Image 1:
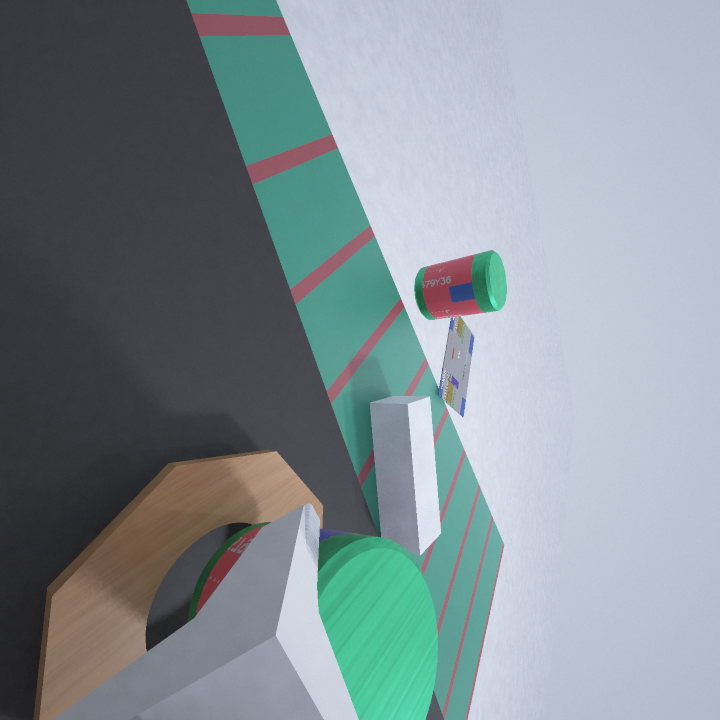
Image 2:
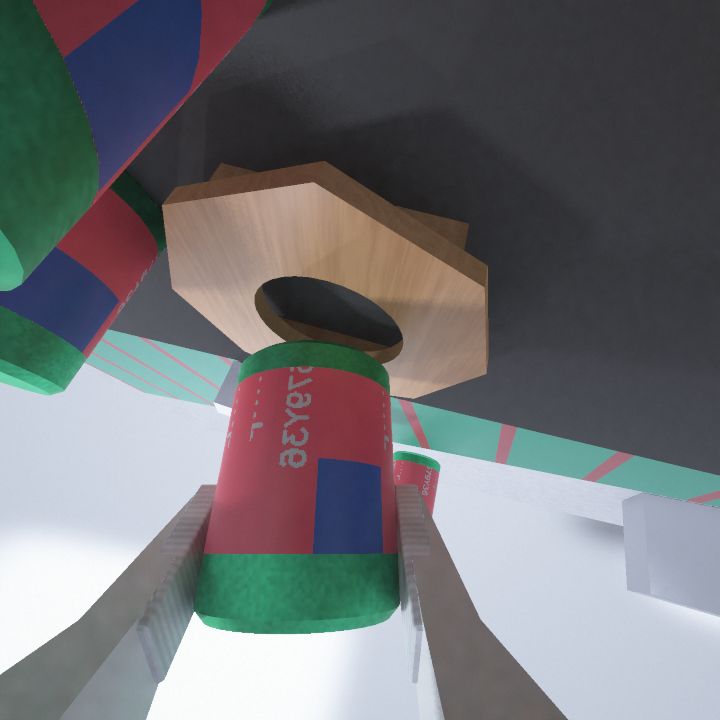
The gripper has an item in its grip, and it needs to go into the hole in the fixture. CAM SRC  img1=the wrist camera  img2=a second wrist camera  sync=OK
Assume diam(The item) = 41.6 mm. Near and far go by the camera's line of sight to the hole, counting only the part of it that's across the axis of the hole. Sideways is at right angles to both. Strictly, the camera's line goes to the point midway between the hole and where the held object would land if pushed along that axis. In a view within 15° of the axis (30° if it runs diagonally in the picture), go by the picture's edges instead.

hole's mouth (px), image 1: (221, 595)
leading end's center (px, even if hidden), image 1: (257, 594)
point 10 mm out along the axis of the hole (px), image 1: (238, 607)
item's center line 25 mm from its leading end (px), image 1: (298, 615)
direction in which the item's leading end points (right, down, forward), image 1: [-0.64, 0.28, 0.71]
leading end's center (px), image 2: (316, 375)
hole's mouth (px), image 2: (328, 329)
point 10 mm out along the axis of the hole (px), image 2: (317, 359)
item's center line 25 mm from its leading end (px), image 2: (310, 464)
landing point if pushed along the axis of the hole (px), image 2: (329, 339)
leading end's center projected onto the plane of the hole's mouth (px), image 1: (236, 580)
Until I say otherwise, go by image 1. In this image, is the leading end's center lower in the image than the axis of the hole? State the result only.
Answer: no
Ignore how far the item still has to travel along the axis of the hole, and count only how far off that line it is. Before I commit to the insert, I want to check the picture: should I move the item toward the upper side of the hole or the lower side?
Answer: Move it toward the lower side in the picture.
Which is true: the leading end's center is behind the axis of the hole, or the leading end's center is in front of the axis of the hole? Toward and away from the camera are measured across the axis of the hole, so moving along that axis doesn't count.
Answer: behind
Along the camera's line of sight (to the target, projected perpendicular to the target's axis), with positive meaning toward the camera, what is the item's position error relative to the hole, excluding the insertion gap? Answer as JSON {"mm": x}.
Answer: {"mm": -2}
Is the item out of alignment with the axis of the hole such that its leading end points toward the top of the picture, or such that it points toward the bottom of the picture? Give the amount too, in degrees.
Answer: down, 2°
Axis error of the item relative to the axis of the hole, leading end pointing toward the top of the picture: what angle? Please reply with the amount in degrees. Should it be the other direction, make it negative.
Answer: -2
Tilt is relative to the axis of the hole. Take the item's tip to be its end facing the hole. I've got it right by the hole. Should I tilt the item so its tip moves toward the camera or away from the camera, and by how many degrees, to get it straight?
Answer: Tip toward the camera, 16°
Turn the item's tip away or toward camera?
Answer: toward
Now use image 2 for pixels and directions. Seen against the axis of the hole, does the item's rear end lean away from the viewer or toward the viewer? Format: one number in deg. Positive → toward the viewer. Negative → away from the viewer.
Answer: 7
